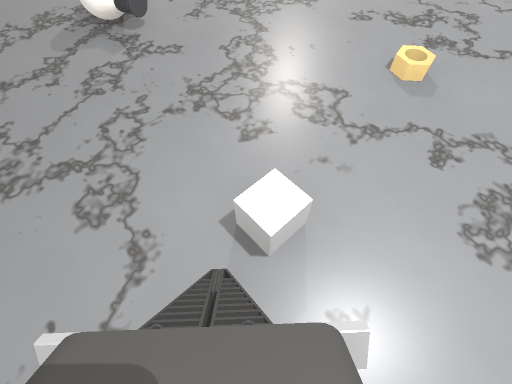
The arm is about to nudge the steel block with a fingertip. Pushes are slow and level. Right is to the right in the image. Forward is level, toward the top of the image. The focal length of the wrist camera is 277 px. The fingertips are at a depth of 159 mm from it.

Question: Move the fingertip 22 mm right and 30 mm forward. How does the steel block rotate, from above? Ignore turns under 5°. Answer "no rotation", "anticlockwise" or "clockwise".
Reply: no rotation
